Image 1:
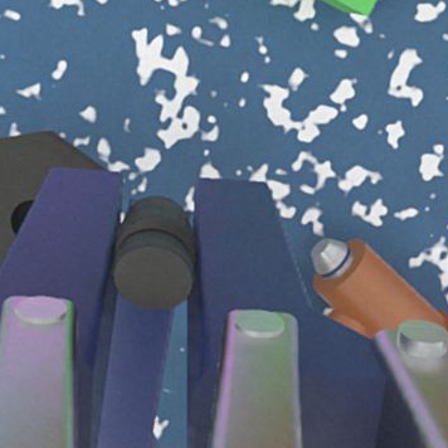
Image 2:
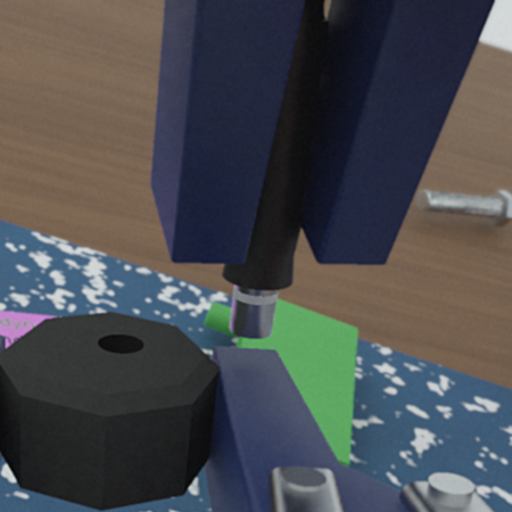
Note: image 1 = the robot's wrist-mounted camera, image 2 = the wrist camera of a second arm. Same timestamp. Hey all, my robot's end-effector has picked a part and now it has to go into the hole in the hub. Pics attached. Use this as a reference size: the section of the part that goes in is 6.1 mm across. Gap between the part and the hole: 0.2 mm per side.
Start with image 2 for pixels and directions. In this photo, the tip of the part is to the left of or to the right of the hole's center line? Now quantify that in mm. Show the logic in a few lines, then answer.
Tip at (250, 330), hole at (120, 343)
Gap along the axis ≈ 1.4 mm
Pushed straight in, it lands at (249, 339)
Its miss has a component of 127.7 px right
Scale that way ≈ 7.13 px/mm
Offset = 127.7 / 7.13 = 17.9 mm
Answer: right, 17.9 mm

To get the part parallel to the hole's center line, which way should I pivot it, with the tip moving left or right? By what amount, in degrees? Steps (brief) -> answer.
Tip at (250, 330)
20 mm back along its center line: (268, 192)
If it were straight, that would be at (267, 192)
The difference has a component of 0.9 px right
At about 7.58 px/mm, that's 0.9 / 7.58 = 0.1 mm
Its tail end leans asin(0.1 / 20) = 0° that way
Answer: 0°

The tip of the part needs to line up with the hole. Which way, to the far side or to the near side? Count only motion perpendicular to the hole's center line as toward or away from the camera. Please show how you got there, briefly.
Tip at (250, 330), hole at (120, 343)
Gap along the axis ≈ 1.4 mm
Pushed straight in, it lands at (249, 339)
Its miss has a component of 15.5 px to the far side
Scale that way ≈ 2.91 px/mm
Offset = 15.5 / 2.91 = 5.3 mm
Answer: near side
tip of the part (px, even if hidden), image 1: (156, 225)
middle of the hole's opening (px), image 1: (32, 221)
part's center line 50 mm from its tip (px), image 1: (153, 268)
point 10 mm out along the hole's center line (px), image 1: (23, 227)
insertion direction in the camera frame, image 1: [-0.03, -0.12, 0.99]
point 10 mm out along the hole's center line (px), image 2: (124, 275)
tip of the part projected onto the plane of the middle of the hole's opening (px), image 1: (156, 224)

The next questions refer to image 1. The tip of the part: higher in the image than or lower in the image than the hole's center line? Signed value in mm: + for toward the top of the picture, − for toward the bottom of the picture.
-0.5
